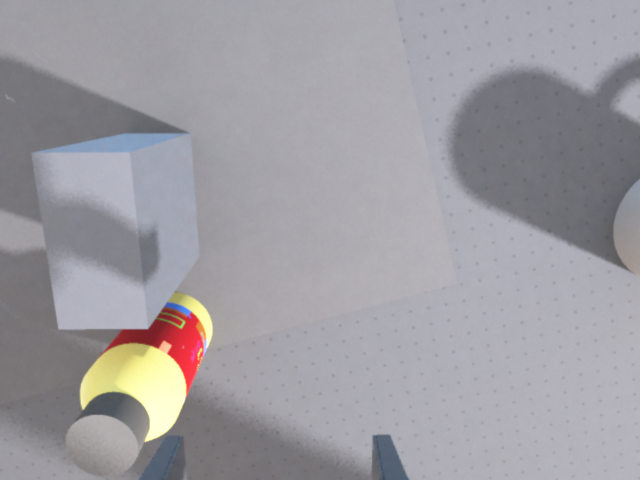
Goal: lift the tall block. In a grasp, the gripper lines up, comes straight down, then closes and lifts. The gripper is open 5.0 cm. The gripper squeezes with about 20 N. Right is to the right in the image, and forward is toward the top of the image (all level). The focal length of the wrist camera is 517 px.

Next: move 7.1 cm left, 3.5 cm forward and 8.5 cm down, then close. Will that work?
Yes.

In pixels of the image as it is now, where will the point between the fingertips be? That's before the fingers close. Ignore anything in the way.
[115, 245]

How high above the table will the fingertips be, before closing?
7.5 cm

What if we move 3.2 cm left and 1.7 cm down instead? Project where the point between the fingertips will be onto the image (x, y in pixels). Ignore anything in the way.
[175, 422]

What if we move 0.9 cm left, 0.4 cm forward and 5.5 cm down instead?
[263, 349]

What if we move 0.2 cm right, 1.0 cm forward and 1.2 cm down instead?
[289, 401]
